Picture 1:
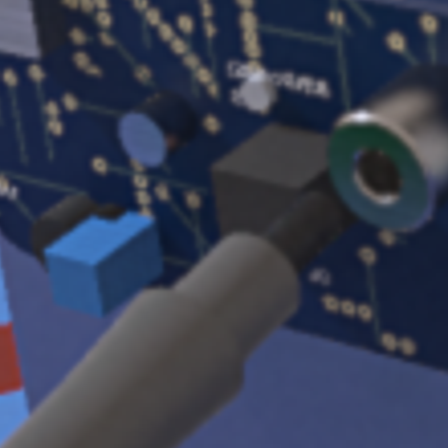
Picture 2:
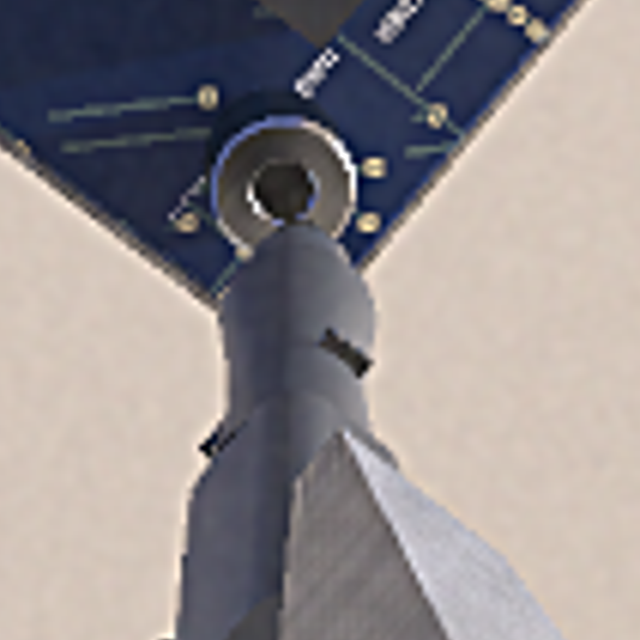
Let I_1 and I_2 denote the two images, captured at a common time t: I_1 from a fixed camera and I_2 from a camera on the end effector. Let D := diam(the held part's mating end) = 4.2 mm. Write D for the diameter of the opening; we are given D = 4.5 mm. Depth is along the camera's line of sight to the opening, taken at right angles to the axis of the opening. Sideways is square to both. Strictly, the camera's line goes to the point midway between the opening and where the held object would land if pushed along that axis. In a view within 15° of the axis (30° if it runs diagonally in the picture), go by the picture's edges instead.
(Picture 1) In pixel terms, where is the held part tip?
(322, 213)
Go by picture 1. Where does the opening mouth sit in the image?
(377, 175)
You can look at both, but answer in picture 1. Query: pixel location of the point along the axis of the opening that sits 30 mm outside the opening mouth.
(144, 359)
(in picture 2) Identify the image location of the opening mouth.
(283, 190)
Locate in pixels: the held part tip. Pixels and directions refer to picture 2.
(298, 245)
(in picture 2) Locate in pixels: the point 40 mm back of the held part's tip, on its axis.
(296, 422)
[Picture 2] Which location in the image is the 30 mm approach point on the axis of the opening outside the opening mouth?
(318, 306)
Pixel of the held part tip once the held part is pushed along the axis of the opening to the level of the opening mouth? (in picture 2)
(289, 213)
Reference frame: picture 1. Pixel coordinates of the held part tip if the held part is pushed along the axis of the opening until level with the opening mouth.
(386, 162)
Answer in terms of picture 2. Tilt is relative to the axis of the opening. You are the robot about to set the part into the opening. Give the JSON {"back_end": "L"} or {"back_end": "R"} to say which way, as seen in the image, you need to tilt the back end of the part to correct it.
{"back_end": "R"}
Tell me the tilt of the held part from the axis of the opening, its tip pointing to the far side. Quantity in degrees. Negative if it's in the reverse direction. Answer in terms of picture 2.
1.5
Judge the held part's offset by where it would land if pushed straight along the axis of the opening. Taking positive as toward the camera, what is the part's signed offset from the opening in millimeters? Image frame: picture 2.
-1.7 mm
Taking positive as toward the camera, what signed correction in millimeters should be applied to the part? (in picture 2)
+1.7 mm
